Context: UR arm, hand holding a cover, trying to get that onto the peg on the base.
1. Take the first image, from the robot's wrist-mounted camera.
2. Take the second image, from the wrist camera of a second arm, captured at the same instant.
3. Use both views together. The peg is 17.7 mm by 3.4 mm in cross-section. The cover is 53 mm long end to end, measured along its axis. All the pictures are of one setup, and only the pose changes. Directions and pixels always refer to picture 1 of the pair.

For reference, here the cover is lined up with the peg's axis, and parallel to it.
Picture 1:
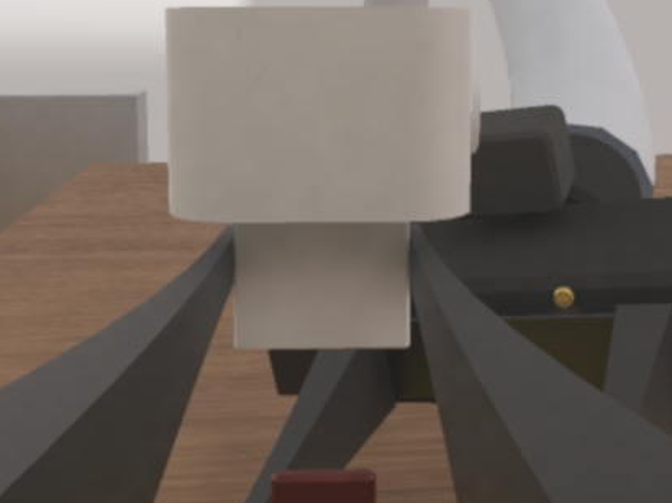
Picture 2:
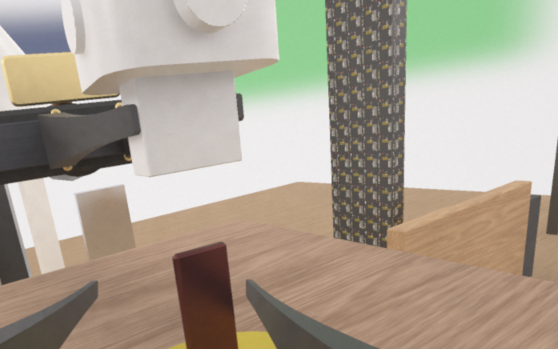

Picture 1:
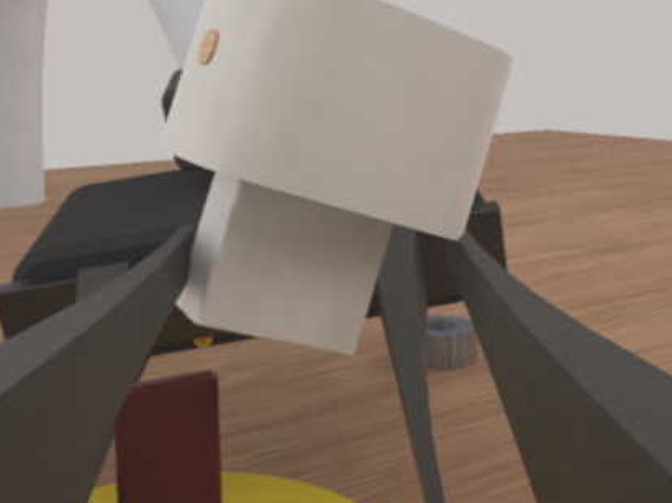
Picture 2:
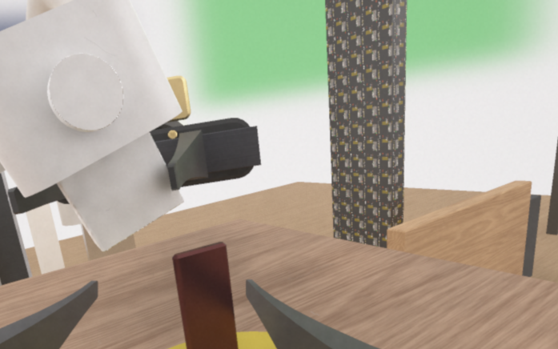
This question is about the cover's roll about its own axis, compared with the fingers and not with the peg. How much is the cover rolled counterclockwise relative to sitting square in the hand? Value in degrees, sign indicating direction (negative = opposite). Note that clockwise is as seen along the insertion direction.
25

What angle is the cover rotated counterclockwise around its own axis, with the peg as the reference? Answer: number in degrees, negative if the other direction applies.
-1

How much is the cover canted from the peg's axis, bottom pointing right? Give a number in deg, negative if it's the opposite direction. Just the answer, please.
-19

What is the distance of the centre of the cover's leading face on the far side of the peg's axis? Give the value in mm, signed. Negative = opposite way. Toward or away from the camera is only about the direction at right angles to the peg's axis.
-6.2

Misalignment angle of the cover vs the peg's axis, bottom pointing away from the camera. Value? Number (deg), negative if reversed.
-5
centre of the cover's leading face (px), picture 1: [264, 329]
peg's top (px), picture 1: [166, 379]

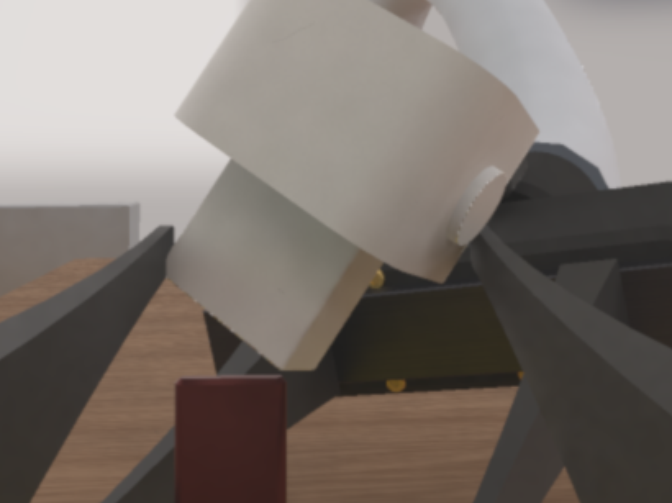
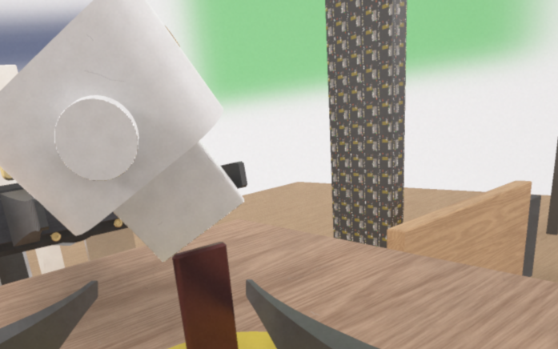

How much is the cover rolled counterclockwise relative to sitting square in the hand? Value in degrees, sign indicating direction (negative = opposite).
-25

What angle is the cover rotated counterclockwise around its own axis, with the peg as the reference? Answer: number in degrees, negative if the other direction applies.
-24

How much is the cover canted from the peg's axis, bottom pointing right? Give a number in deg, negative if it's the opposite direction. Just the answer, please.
-33

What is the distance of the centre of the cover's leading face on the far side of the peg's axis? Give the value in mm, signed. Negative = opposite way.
3.5

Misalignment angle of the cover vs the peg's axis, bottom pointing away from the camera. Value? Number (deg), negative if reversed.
6
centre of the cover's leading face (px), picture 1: [235, 320]
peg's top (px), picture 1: [230, 376]
